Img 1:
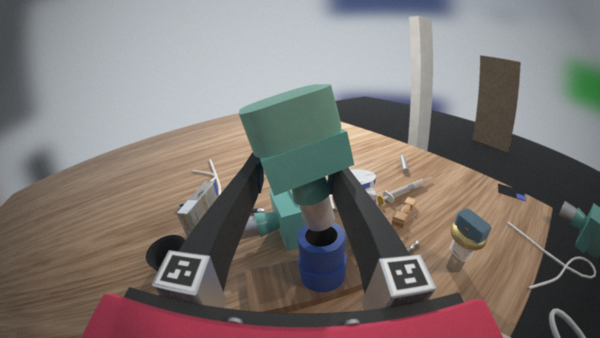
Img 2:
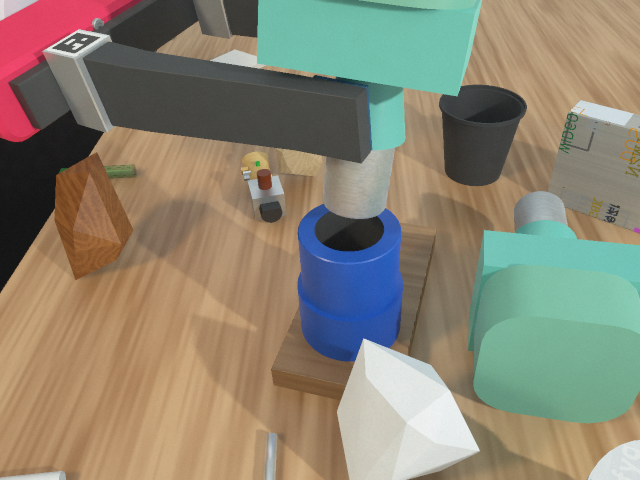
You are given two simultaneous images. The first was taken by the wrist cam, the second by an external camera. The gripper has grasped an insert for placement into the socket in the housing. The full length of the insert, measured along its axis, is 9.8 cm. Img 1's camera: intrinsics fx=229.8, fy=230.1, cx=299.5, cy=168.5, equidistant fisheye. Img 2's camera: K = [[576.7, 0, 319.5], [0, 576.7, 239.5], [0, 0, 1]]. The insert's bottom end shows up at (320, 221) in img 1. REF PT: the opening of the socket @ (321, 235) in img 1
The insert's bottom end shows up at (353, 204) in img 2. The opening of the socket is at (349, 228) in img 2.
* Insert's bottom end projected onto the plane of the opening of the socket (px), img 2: (353, 230)
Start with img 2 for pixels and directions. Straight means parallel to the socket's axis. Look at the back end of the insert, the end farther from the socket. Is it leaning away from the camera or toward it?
Away
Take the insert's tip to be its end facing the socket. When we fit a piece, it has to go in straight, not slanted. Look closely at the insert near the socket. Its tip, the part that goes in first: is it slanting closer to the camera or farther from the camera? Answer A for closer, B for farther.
A
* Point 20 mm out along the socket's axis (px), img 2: (348, 184)
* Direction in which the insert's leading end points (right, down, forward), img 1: [0.28, 0.87, 0.40]
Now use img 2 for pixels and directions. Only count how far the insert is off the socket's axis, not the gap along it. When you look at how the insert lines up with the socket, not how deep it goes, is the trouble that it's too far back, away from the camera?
No
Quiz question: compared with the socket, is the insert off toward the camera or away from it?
Toward it
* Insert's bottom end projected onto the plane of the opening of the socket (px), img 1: (321, 233)
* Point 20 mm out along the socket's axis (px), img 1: (320, 215)
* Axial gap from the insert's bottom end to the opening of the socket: 12.4 mm
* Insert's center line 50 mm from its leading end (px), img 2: (371, 64)
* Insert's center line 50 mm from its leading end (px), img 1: (303, 165)
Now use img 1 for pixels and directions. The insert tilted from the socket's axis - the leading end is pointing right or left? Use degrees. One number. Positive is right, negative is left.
11
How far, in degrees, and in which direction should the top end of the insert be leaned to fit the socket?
11° to the right
